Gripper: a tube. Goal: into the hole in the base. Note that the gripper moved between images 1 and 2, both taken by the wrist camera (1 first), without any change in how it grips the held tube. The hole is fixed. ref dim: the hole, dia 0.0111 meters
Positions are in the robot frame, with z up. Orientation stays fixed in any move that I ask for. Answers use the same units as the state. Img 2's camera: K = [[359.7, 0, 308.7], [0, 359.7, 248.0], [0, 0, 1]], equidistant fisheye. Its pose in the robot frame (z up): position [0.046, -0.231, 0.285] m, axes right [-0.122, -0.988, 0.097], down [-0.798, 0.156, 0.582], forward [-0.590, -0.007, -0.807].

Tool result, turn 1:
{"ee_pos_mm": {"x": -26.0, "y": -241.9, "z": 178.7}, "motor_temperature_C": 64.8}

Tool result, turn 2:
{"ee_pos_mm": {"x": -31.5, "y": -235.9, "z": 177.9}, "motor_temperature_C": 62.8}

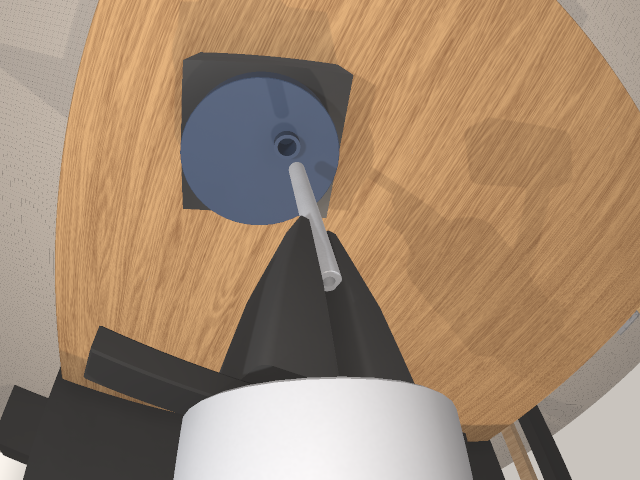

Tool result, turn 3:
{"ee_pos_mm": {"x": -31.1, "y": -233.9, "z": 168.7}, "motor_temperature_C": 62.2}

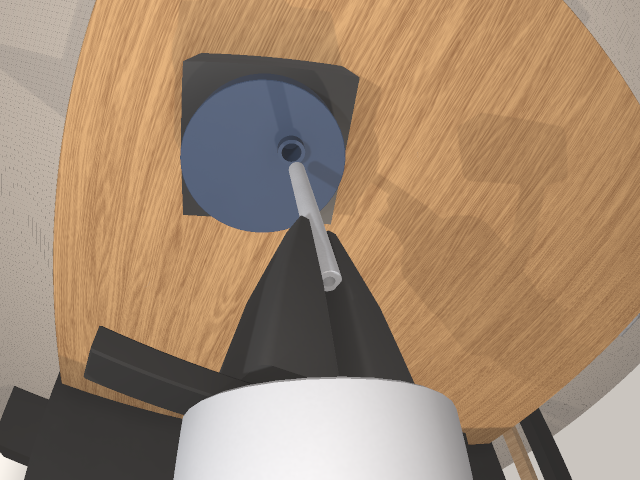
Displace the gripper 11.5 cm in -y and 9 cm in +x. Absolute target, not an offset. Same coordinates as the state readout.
{"x": 58.9, "y": -348.9, "z": 168.7}

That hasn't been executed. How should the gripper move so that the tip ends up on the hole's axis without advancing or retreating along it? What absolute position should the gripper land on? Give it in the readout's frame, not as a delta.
{"x": -27.2, "y": -232.6, "z": 168.7}

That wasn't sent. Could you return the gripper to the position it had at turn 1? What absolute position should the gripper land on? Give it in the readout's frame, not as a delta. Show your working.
Now at {"x": -31.1, "y": -233.9, "z": 168.7}
Move by {"x": 5.1, "y": -8.0, "z": 10.0}
x: -31.1 + 5.1 = -26.0
y: -233.9 - 8.0 = -241.9
z: 168.7 + 10.0 = 178.7
Answer: {"x": -26.0, "y": -241.9, "z": 178.7}
